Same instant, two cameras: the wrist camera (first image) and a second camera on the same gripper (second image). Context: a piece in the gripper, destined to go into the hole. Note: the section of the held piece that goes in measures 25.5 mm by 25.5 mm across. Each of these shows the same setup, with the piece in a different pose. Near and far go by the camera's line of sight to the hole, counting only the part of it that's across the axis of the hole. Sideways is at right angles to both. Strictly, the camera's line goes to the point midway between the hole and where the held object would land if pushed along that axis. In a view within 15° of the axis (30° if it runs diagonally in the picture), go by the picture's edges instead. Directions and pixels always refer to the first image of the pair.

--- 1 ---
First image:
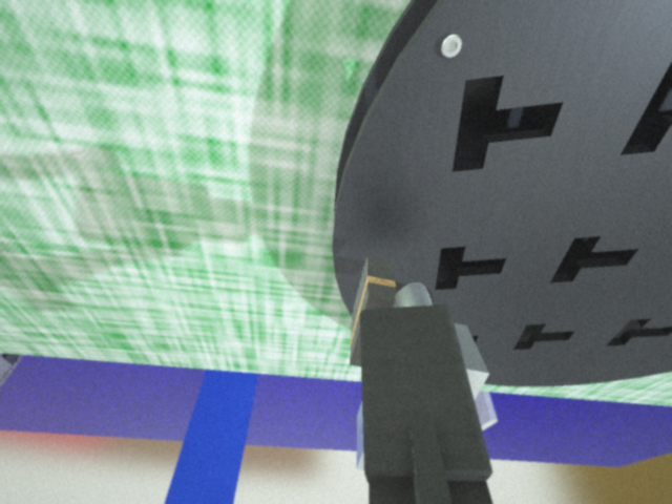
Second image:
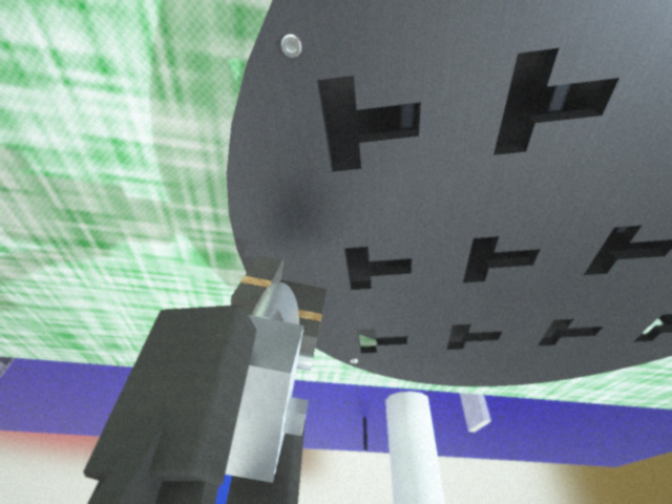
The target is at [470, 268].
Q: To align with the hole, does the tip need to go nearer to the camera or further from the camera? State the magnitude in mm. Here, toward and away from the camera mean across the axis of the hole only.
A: further, 16 mm
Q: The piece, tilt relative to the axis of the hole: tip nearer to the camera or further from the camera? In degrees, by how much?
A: further, 20.3°
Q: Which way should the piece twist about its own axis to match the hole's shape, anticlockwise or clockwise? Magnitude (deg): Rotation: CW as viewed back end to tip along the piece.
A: anticlockwise, 17.2°

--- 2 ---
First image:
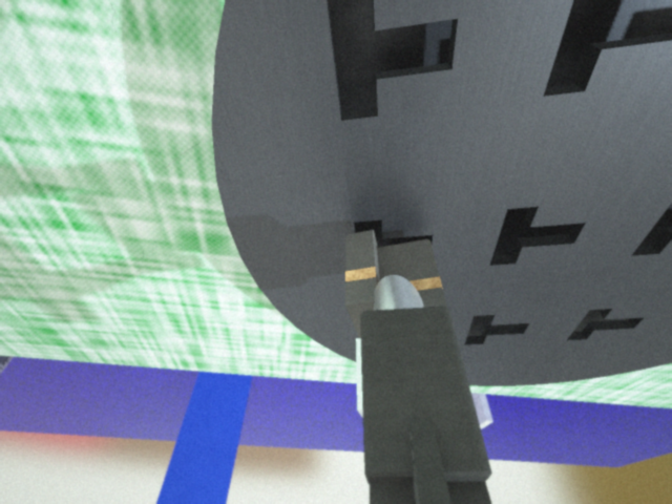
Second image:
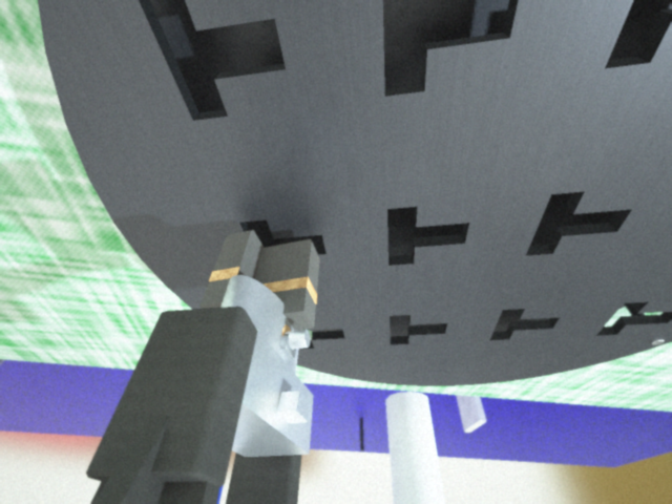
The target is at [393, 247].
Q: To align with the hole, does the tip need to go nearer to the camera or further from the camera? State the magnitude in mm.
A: further, 3 mm
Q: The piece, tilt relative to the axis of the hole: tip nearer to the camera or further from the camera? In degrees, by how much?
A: 0.0°
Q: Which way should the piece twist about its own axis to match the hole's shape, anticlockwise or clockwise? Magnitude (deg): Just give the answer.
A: clockwise, 7.6°

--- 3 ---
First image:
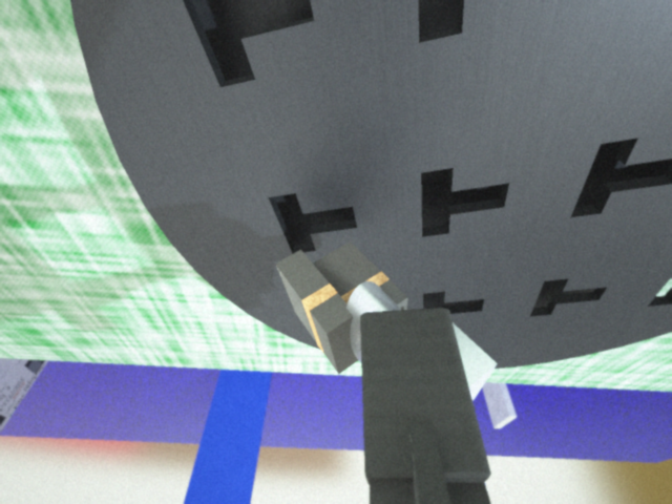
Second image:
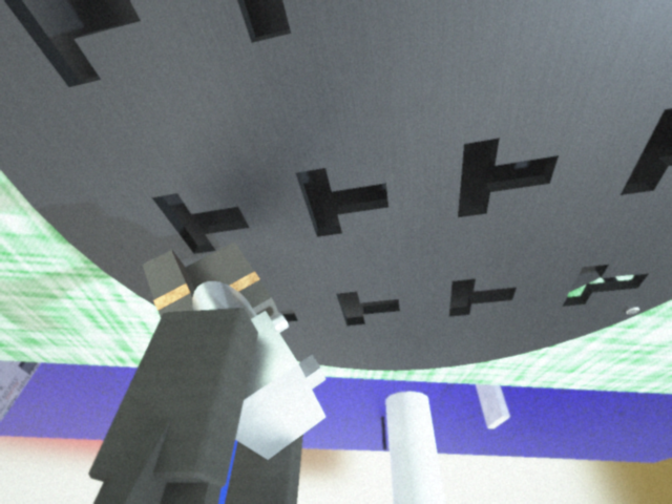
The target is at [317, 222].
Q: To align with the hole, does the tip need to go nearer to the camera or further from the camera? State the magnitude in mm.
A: nearer, 6 mm
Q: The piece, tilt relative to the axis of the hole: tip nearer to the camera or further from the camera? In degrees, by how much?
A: further, 5.7°
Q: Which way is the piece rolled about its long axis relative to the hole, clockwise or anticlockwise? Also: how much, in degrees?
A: clockwise, 4.1°
